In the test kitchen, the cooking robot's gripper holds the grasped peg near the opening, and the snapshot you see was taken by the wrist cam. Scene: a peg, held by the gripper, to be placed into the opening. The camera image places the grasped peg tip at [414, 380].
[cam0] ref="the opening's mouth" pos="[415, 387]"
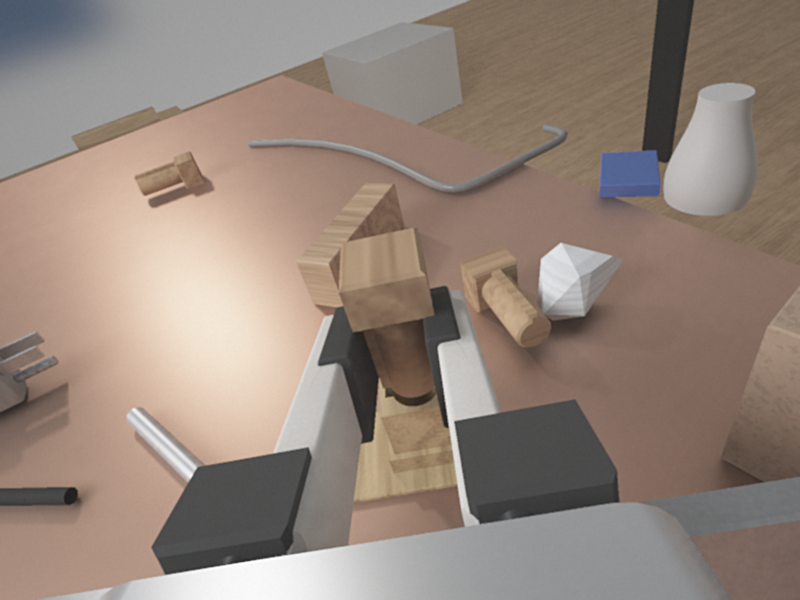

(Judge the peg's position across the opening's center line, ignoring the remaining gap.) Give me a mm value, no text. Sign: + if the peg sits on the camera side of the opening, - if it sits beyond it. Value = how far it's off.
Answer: 2.7

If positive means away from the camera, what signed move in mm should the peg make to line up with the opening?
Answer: +2.7 mm

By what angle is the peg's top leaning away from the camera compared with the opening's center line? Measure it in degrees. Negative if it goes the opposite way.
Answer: -0.1

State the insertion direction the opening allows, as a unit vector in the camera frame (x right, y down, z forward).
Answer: [0.20, 0.75, 0.63]

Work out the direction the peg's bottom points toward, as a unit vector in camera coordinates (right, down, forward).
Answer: [0.20, 0.75, 0.63]

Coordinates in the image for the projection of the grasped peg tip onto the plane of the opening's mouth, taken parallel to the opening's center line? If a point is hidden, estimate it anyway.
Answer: [418, 393]
